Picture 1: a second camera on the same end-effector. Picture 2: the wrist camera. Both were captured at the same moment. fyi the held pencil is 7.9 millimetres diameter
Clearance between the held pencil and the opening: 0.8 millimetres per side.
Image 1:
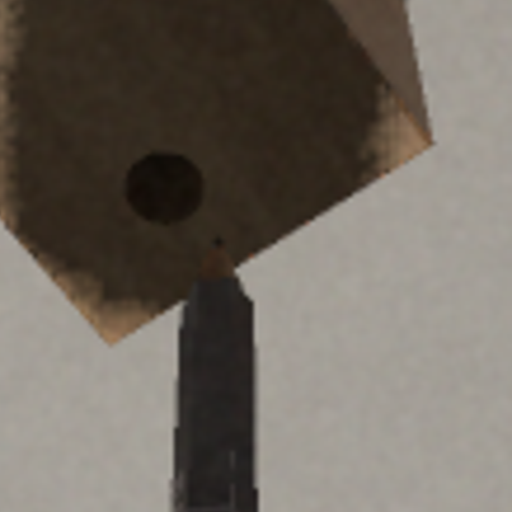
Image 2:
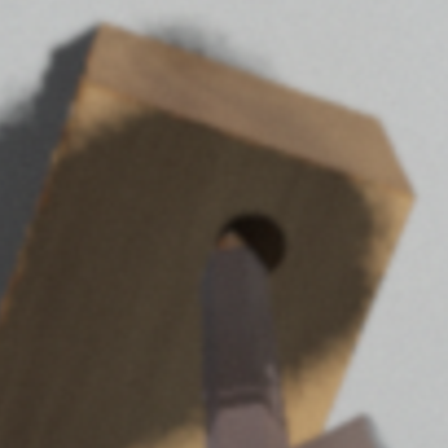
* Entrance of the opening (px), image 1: (164, 188)
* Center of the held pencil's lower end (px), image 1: (218, 239)
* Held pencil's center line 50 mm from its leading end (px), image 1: (214, 494)
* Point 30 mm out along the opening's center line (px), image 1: (156, 315)
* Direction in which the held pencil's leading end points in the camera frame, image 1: [0.00, -0.53, 0.85]
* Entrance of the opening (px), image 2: (251, 245)
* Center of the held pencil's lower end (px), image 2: (229, 234)
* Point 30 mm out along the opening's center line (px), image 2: (261, 326)
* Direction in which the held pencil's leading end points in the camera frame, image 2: [0.02, -0.19, 0.98]
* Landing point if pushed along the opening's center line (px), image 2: (227, 207)
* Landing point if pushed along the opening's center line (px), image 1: (218, 191)

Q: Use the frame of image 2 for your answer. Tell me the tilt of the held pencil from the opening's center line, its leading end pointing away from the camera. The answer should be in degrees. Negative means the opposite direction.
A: 0

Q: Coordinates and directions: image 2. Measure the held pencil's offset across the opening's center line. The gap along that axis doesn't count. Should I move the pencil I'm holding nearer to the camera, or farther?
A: I should move it farther.

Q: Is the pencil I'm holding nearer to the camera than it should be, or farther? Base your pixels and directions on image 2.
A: It's nearer than it should be.
